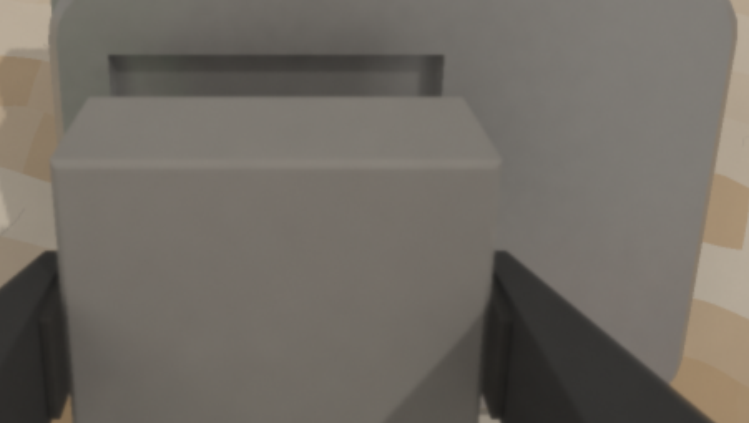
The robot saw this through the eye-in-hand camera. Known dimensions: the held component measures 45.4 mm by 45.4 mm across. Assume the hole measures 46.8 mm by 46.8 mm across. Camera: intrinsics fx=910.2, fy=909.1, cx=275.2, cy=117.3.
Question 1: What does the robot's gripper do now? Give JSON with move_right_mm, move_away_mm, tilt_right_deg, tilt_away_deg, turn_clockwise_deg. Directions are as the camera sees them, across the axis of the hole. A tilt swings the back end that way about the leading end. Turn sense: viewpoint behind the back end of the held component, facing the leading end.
{"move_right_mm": 0.1, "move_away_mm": 0.0, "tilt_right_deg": 0, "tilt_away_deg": 0, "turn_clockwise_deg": 0}
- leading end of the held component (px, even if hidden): [275, 260]
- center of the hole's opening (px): [276, 207]
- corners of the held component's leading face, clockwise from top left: [96, 100], [455, 100], [434, 402], [116, 402]
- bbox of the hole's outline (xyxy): [107, 54, 444, 344]
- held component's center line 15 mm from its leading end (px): [275, 322]
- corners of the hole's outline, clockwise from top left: [107, 54], [444, 54], [426, 344], [126, 344]
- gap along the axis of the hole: 16 mm
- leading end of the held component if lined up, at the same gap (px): [276, 260]
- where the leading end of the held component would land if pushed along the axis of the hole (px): [275, 207]
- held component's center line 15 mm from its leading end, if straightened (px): [275, 322]
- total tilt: 0 deg
